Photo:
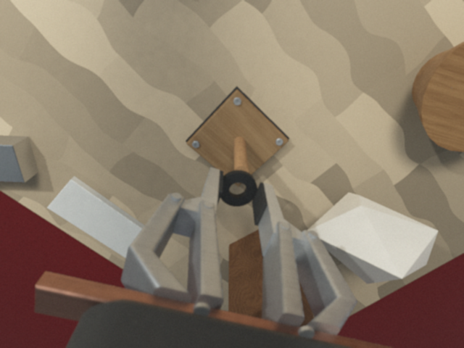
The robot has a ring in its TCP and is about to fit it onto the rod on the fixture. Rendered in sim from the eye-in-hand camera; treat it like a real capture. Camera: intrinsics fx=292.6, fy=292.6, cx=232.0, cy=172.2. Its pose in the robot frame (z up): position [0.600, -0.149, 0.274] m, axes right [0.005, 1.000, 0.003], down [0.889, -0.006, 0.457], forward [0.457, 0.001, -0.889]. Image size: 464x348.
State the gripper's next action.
Tilt the ring's tail end 5.1 degrees to the left, pivoting on its leading end. Move the ring 3.1 mm to the right and 7.2 mm toward the viewer. Then push it straight on.
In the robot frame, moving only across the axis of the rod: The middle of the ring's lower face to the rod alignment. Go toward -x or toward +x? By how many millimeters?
7.3 mm -x
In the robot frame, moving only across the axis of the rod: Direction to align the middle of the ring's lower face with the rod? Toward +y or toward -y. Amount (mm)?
2.7 mm +y
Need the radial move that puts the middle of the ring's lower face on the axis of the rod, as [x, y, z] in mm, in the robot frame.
[-7.3, 2.7, 0.0]
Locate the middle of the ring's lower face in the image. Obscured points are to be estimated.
x=237, y=186
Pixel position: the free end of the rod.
x=241, y=172
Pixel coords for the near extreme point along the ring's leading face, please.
x=236, y=169
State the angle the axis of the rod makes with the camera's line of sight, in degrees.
27.3
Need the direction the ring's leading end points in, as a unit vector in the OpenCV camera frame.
[-0.09, -0.45, 0.89]
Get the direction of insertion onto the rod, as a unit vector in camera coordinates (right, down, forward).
[0.00, -0.46, 0.89]
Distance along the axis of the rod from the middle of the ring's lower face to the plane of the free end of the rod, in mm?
5.2 mm
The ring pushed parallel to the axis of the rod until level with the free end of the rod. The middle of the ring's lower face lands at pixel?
x=237, y=182
